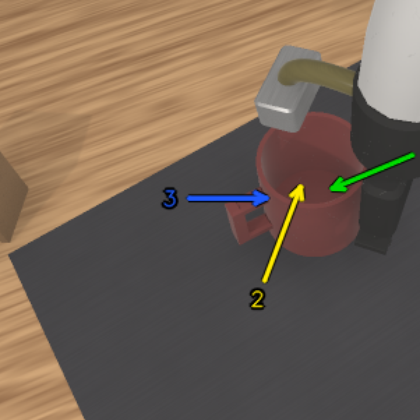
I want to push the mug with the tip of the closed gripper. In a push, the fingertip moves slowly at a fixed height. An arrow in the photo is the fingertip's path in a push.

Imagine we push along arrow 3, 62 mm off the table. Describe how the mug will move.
It slides, and turns counterclockwise by about 15° (seen from above).
